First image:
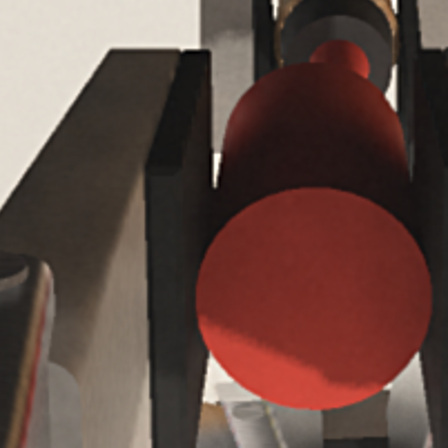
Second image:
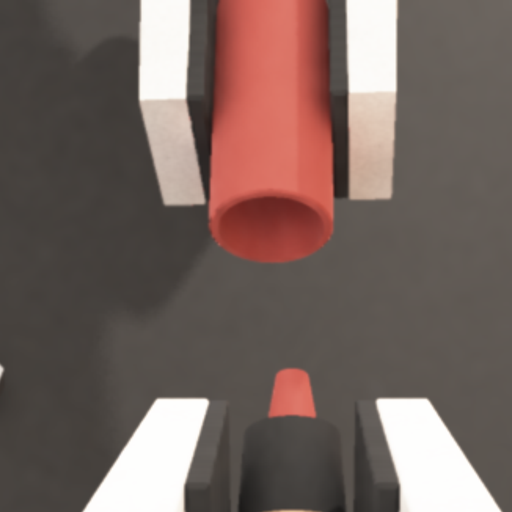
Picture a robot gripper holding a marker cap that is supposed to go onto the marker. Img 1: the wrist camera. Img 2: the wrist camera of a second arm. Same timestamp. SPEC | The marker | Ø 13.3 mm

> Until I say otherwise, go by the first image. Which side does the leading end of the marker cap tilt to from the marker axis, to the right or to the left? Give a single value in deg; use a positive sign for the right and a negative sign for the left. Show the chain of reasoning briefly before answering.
Leading end at [313, 148]
30 mm back along its center line: [313, 262]
If it were straight, that would be at [313, 262]
The difference has a component of 0.0 px to the right
At about 13.3 px/mm, that's 0.0 / 13.3 = 0.0 mm
Its rear end leans asin(0.0 / 30) = 0° that way
Answer: 0
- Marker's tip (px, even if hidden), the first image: [339, 87]
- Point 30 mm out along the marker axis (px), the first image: [345, 172]
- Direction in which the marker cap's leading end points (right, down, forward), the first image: [-0.01, -0.23, 0.97]
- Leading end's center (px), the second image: [271, 228]
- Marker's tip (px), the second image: [292, 376]
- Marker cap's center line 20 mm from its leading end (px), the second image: [272, 111]
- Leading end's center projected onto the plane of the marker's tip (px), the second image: [269, 376]
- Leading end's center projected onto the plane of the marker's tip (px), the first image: [313, 88]
